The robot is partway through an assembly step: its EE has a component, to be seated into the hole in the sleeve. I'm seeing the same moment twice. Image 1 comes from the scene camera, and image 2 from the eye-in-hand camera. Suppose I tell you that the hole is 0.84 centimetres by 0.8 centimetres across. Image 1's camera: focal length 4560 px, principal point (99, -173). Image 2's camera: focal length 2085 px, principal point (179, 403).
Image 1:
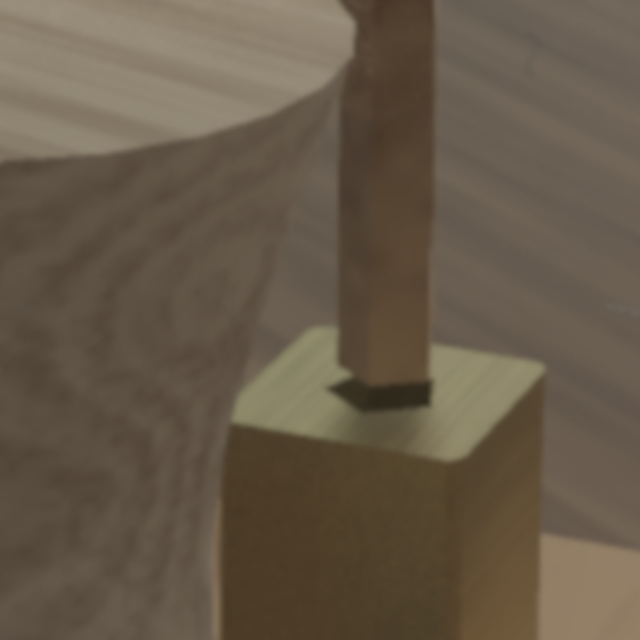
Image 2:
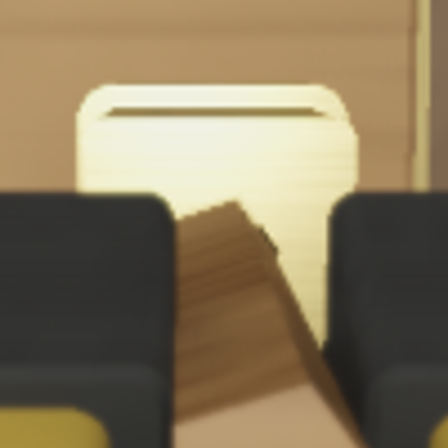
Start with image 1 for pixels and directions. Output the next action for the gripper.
It's lined up and straight, so slide it straight in.
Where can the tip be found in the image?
(388, 367)
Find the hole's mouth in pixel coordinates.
(383, 391)
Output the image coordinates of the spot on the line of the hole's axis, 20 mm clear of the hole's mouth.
(387, 132)
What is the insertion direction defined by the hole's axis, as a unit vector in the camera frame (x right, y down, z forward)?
[0.00, 0.96, 0.28]
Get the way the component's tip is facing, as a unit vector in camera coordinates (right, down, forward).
[0.01, 0.96, 0.28]
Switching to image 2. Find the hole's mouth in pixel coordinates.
(219, 251)
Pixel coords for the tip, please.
(220, 249)
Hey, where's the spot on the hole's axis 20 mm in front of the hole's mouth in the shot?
(225, 281)
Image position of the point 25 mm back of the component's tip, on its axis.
(228, 289)
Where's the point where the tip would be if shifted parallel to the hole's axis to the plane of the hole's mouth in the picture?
(219, 246)
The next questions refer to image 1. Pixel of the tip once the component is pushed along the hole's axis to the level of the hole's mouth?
(388, 391)
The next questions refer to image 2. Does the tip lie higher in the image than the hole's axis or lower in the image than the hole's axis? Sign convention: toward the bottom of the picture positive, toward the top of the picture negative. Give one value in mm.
-0.3
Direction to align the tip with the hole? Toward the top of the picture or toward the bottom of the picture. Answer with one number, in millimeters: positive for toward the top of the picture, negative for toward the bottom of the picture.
-0.3
